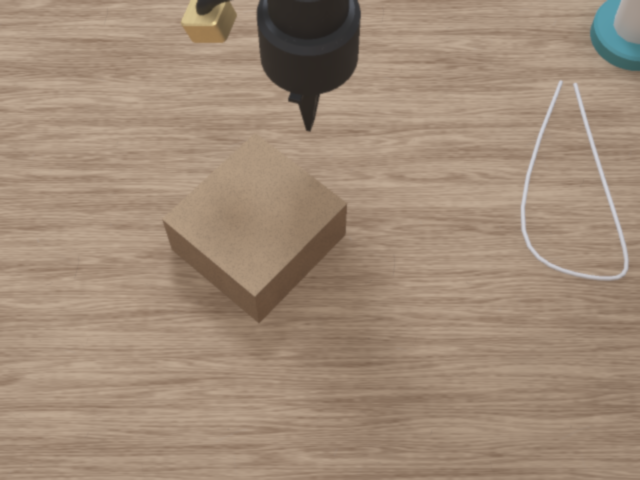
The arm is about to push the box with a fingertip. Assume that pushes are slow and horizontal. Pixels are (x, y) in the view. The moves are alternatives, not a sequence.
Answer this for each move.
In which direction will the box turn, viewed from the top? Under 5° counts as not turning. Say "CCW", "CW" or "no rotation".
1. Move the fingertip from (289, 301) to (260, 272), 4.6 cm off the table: CW
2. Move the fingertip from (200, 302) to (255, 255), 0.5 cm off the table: CCW
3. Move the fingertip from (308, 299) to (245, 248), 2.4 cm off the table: CW
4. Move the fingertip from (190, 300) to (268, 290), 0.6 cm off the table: CCW
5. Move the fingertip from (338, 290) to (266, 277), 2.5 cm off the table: CW
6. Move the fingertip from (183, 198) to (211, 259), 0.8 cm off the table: CCW
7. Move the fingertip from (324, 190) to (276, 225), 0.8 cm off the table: no rotation
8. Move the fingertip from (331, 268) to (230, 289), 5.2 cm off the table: CW
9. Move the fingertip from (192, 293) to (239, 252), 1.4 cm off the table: no rotation
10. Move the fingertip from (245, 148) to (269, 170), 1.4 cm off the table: CW
